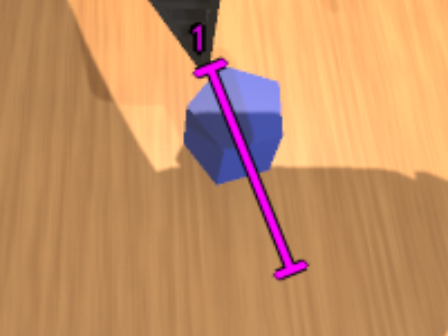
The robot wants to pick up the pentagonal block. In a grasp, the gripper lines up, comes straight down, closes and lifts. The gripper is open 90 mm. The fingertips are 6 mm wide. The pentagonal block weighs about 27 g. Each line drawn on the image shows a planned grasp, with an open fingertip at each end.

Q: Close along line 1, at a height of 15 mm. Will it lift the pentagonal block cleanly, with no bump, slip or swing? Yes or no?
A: Yes
